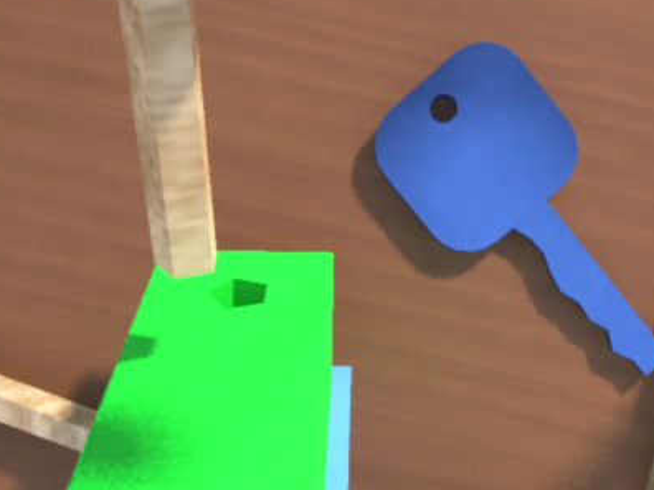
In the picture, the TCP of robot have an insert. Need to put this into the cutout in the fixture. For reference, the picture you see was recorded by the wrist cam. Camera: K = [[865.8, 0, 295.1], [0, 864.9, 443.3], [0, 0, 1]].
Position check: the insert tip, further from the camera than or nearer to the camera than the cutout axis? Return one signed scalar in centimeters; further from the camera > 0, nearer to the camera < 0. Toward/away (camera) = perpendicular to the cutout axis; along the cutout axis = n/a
-1.3

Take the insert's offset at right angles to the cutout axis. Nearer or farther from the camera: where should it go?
farther

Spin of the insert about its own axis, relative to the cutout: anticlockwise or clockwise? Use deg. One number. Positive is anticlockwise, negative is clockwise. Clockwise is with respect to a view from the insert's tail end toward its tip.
3.7

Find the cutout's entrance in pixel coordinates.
[239, 293]

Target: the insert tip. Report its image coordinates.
[188, 263]

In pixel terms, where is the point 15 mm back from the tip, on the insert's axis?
[172, 122]

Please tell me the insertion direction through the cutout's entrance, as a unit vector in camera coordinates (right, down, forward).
[0.02, 0.77, 0.64]

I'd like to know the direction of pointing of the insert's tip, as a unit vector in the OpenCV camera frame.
[0.02, 0.77, 0.64]

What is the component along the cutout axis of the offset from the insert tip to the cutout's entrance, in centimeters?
1.1

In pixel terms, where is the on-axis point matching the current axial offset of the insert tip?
[233, 208]

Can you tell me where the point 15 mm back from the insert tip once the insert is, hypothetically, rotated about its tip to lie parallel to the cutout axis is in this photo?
[172, 122]

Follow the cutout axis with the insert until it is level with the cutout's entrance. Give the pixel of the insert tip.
[198, 352]
